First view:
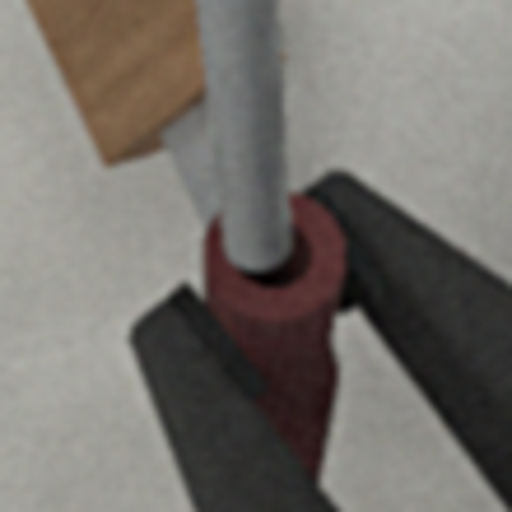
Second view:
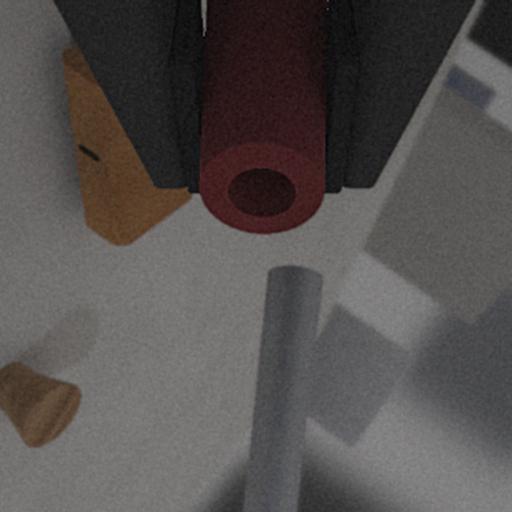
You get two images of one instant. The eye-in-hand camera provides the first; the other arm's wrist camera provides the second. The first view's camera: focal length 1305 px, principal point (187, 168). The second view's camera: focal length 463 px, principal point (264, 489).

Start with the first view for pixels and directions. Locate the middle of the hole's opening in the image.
(273, 253)
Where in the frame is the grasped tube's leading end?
(257, 242)
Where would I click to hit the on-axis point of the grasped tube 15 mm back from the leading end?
(248, 134)
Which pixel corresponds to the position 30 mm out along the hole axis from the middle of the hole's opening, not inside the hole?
(280, 96)
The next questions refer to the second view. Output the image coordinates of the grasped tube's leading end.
(295, 276)
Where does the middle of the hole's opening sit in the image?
(262, 194)
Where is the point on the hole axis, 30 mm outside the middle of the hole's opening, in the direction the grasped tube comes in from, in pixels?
(255, 447)
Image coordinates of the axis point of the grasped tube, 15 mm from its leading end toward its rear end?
(280, 412)
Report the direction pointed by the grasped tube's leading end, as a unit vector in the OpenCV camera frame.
[0.11, -0.99, -0.10]
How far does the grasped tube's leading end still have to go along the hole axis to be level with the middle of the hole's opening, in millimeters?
11.1 mm
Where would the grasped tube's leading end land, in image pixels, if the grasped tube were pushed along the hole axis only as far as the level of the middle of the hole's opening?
(297, 182)
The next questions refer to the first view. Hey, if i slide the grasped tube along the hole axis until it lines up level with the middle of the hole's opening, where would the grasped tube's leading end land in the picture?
(256, 290)
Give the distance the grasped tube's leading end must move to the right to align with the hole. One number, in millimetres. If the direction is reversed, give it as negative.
+1.5
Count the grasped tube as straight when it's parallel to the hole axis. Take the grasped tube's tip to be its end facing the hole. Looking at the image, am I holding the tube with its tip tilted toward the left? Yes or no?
No
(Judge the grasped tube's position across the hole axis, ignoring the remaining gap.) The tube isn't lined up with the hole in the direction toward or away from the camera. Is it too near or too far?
Too near
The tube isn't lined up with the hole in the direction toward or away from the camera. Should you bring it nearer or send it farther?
Farther
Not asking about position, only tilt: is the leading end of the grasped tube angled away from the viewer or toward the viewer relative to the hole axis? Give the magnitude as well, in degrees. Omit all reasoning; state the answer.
11° toward
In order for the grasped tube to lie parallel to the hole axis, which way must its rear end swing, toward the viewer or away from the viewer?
toward
